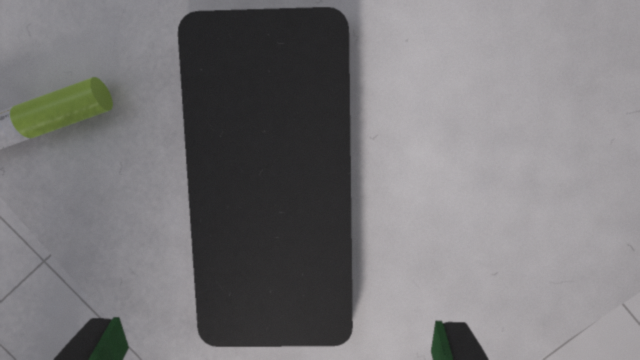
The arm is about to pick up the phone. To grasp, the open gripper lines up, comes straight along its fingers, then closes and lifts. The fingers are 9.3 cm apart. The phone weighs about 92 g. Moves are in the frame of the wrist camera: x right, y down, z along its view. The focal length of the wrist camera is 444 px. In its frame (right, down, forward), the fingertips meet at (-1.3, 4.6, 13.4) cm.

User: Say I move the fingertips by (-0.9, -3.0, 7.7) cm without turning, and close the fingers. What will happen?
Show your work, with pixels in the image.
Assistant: Open fingertips: (177, 213) and (372, 214)
Their height above the table: 0.7 cm
Way in: clear.
The fingers overlap it by 0.5 cm from their tips.
Width at the pads: 7.5 cm
Once gripped, the pads press on it head-on.
Weight: about 92 g
Center of mass: (270, 185)
The pads can hold that.
Answer: It's held firmly, and lifts cleanly.

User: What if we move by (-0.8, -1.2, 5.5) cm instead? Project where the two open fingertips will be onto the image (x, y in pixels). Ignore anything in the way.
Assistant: (162, 261) and (380, 262)

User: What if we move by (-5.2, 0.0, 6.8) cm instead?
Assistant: (77, 280) and (279, 282)
